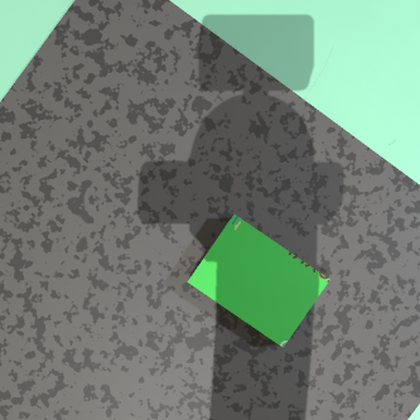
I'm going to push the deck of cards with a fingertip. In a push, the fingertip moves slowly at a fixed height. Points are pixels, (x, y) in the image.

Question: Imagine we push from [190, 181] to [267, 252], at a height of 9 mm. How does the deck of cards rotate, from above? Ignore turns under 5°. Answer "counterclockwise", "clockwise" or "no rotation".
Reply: clockwise
